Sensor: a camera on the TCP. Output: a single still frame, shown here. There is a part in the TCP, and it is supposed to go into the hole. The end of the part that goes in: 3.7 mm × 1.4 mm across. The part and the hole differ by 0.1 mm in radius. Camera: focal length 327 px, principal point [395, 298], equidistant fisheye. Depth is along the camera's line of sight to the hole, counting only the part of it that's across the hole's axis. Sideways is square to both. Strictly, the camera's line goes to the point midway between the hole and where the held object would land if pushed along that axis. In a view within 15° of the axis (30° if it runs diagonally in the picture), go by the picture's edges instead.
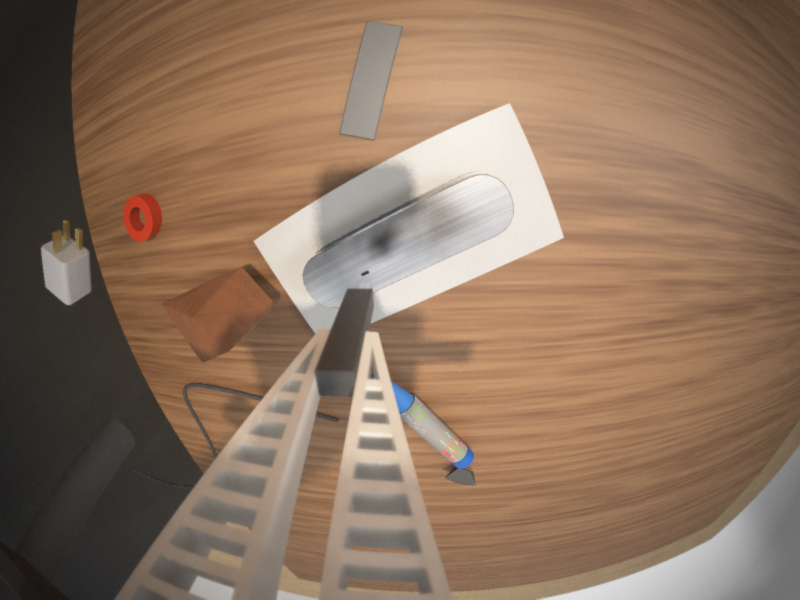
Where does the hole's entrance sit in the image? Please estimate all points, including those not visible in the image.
[365, 273]
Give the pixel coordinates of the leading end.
[364, 283]
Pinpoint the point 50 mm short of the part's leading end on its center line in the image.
[344, 353]
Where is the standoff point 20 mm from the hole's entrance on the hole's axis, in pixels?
[356, 292]
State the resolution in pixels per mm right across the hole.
2.2
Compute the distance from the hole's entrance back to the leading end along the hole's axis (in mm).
14.5 mm
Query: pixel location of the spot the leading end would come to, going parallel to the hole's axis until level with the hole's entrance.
[370, 270]
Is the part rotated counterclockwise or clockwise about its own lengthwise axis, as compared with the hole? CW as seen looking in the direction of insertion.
clockwise
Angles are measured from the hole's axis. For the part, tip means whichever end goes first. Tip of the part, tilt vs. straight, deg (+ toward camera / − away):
-2°
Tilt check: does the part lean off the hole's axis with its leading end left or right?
left
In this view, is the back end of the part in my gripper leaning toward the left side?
No
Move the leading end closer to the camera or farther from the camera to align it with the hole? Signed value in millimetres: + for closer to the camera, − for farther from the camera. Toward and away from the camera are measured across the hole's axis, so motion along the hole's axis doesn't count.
-2.1
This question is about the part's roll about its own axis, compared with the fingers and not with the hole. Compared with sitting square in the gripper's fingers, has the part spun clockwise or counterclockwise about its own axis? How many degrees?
Unclear from this view: probably between 2 degrees clockwise and 29 degrees counterclockwise. A closer look or another angle would help.
